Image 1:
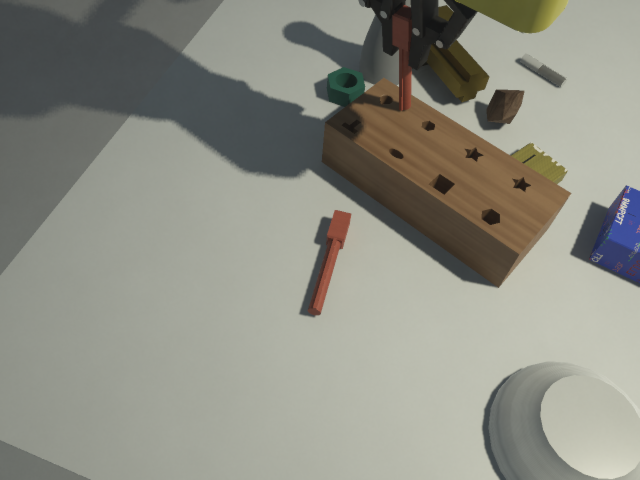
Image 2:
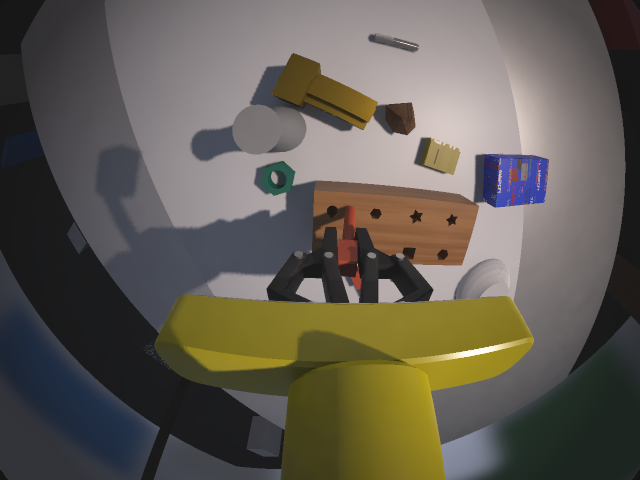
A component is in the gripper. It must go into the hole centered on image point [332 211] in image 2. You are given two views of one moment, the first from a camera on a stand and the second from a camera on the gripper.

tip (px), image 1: (404, 105)
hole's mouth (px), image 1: (386, 99)
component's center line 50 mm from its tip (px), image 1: (405, 42)
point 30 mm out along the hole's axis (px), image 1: (393, 62)
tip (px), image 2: (350, 210)
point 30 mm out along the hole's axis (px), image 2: (333, 226)
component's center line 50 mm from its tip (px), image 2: (347, 248)
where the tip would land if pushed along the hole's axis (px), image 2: (349, 209)
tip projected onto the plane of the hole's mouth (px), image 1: (404, 107)
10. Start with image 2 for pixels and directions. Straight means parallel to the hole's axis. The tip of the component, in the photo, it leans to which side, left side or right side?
right
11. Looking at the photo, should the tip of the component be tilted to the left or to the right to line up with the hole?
To the left.
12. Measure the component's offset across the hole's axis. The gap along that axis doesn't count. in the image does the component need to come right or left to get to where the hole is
left
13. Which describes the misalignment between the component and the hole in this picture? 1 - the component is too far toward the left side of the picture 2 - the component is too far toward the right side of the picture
2
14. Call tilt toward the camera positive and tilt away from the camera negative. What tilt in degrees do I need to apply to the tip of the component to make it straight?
-6°
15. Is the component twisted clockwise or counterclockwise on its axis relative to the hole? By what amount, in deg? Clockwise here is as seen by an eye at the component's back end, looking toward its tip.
counterclockwise, 2 degrees
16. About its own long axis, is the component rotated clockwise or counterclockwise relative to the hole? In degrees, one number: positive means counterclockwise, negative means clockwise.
2
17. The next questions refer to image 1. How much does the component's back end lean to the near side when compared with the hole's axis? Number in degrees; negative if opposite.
4
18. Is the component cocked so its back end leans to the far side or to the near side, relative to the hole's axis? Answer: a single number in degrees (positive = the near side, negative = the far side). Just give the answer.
4
